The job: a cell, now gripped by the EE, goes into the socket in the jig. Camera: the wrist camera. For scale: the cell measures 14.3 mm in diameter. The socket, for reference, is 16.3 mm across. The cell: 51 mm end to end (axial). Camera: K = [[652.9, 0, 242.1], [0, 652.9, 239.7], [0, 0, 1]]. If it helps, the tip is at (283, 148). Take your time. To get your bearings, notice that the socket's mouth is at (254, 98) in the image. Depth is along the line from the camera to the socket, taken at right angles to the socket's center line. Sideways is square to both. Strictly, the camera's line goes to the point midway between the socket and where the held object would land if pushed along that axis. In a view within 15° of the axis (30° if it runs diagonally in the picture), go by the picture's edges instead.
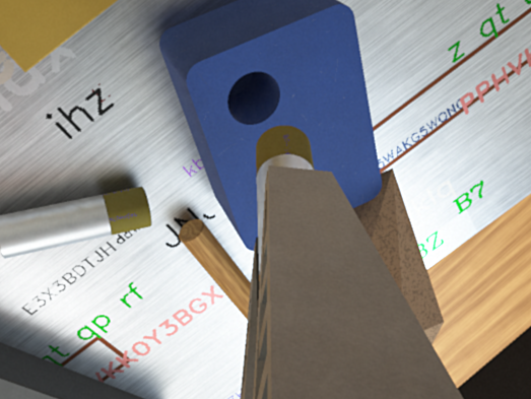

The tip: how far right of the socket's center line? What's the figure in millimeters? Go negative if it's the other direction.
-3
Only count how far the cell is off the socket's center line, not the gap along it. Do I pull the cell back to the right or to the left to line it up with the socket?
right
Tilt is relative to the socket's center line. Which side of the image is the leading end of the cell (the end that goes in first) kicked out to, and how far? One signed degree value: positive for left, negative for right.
-17.7°
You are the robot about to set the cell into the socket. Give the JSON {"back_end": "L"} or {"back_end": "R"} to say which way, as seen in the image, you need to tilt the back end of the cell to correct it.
{"back_end": "R"}
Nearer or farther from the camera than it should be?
farther
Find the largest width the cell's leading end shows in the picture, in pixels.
55 px
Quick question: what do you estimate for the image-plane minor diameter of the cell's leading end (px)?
47 px
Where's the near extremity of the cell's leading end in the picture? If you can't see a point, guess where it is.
(267, 129)
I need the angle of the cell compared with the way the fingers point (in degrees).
0.0°
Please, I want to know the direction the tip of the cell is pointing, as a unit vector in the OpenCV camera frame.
[0.00, -0.63, 0.77]
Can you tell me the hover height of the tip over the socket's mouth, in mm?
27 mm
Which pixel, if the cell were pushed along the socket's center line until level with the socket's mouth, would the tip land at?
(248, 108)
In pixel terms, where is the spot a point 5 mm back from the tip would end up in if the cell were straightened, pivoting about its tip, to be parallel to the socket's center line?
(290, 157)
